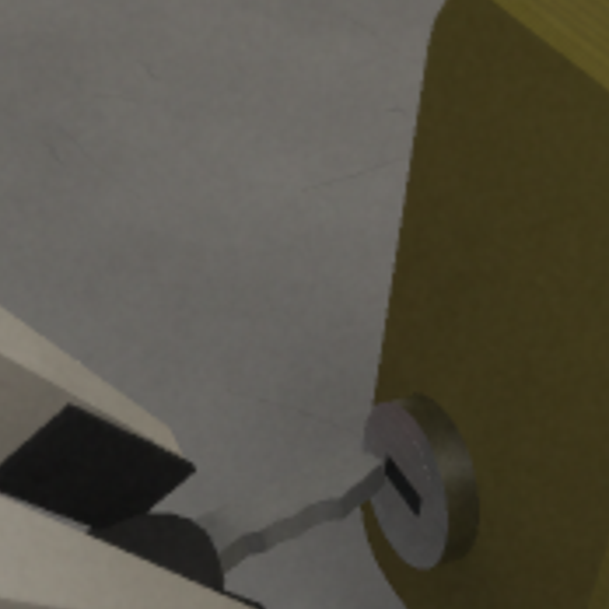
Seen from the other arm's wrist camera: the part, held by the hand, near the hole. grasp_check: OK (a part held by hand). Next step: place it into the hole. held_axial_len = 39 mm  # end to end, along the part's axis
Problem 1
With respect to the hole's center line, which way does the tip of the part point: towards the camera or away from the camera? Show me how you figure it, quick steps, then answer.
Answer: If it were straight, the part would be seen about 65° from end-on
It's seen about 71° from end-on
Its rear end leans 71 - 65 = 6° away from the camera, so its tip points towards the camera
Final answer: Towards
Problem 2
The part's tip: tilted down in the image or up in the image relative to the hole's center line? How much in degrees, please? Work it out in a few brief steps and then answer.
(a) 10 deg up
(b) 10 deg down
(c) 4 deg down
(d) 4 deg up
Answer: Tip at (378, 467)
20 mm back along its center line: (213, 545)
If it were straight, that would be at (207, 512)
The difference has a component of 33.9 px down in the image
At about 9.76 px/mm, that's 33.9 / 9.76 = 3.5 mm
Its rear end leans asin(3.5 / 20) = 10° that way, so its tip points up in the image
Final answer: a
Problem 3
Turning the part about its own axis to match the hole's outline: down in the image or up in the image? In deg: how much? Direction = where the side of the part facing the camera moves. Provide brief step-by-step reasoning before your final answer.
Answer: Across its tip, its midline runs from (376, 457) to (380, 477)
Matched to the hole, that would run from (378, 458) to (379, 476)
So it's rolled about 13° up in the image
Final answer: Down, 13 deg
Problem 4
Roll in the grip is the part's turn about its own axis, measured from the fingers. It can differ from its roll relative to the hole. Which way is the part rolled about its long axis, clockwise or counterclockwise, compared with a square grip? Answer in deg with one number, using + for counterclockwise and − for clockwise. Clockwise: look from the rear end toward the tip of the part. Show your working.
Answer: Across its tip, its midline runs from (376, 457) to (380, 477)
Square in the fingers, that would run from (379, 459) to (378, 475)
So it's rolled about 22° counterclockwise
Final answer: 22
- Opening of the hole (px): (402, 485)
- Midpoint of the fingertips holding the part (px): (187, 569)
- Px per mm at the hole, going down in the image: 9.2
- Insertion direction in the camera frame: [0.88, -0.20, 0.43]
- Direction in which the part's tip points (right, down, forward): [0.86, -0.38, 0.35]
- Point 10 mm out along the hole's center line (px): (321, 507)
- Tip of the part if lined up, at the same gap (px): (383, 491)
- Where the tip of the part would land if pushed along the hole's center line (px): (398, 462)
